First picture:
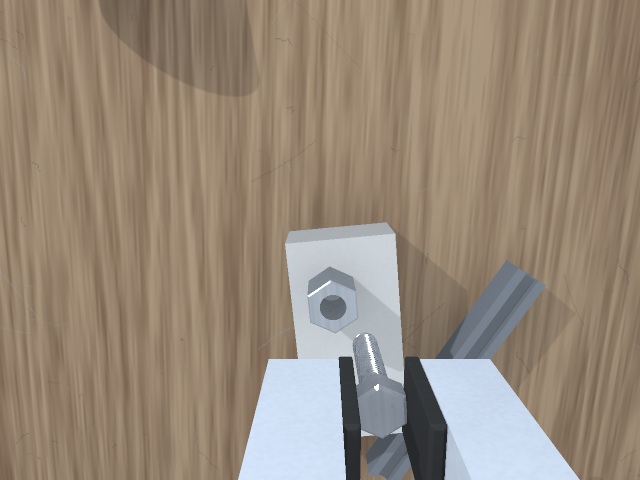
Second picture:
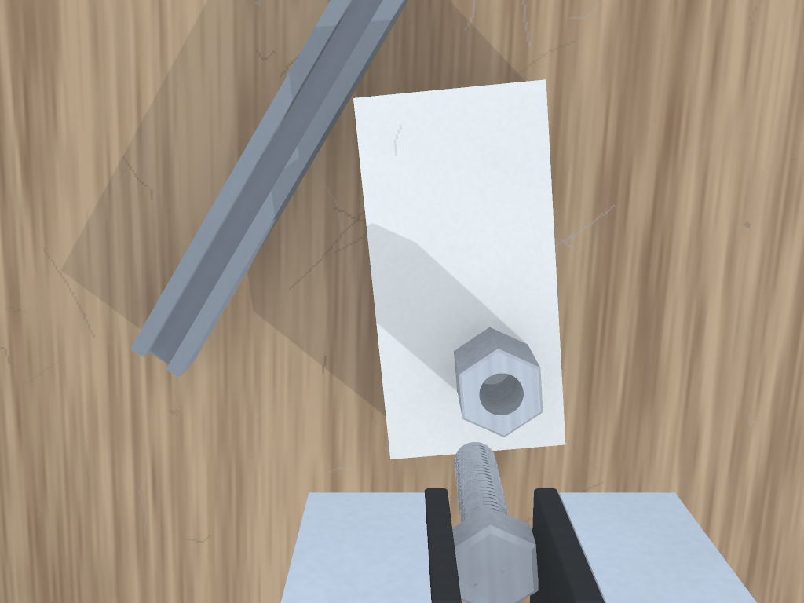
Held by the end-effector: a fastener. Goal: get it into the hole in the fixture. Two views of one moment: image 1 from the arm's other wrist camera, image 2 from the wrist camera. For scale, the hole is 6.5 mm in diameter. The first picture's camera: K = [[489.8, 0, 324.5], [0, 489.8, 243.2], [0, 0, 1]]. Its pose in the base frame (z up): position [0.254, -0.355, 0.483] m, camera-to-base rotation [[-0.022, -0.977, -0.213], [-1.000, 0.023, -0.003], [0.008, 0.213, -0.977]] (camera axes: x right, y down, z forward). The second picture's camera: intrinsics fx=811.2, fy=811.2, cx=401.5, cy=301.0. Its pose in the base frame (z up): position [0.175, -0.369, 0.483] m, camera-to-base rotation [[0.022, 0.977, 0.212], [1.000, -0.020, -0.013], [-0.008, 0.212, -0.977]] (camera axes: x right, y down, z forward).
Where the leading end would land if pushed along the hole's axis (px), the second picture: (462, 398)
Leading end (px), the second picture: (474, 460)
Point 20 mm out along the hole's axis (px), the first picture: (335, 341)
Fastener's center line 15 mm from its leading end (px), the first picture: (373, 380)
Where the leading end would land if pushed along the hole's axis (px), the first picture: (356, 305)

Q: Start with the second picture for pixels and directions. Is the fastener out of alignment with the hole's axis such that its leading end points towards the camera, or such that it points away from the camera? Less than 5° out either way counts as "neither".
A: neither
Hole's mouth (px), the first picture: (333, 307)
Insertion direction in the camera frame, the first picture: [-0.01, -0.21, 0.98]
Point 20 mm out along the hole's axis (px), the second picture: (519, 447)
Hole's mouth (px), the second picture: (501, 394)

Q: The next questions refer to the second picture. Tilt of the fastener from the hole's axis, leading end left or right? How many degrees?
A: 1° right
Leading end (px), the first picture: (364, 343)
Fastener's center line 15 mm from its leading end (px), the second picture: (485, 520)
